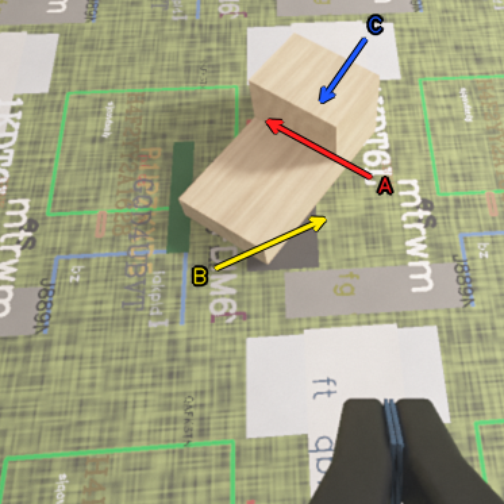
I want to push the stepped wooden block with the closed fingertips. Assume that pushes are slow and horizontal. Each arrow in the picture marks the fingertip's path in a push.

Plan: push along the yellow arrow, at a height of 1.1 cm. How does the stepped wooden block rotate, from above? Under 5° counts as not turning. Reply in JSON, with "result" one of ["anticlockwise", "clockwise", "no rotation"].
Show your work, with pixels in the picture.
The push goes from (216, 267) to (323, 219).
In the picture, it goes mostly right.
The center of mass is at (296, 135). Projected to the push's height, it's at (297, 142).
The push's line passes below the center of mass.
Pushing right, below the center of mass, turns it counterclockwise.
Answer: {"result": "anticlockwise"}
